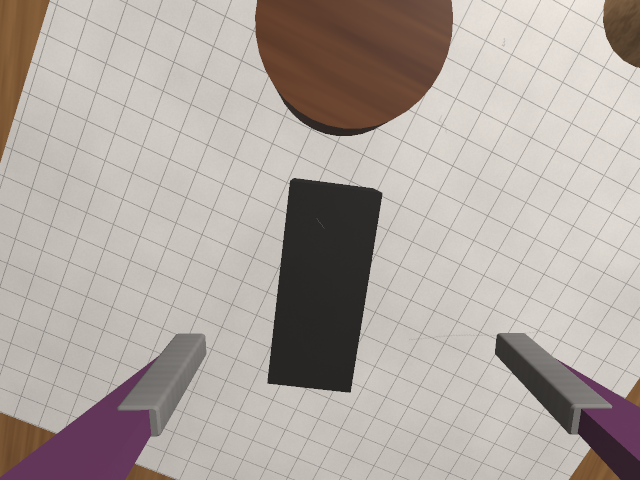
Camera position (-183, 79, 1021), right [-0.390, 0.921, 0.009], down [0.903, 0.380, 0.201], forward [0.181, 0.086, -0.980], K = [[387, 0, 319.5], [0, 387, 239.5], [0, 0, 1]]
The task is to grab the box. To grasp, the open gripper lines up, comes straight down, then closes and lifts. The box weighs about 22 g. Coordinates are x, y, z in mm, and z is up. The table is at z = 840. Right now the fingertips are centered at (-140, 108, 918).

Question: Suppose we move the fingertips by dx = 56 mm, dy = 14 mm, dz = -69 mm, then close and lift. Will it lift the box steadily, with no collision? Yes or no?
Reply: No

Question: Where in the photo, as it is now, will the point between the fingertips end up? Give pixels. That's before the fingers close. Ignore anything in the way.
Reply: (319, 385)

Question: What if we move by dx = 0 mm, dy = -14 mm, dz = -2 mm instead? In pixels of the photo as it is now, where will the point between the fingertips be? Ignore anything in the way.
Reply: (305, 323)

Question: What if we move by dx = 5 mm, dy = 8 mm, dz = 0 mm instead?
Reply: (367, 368)
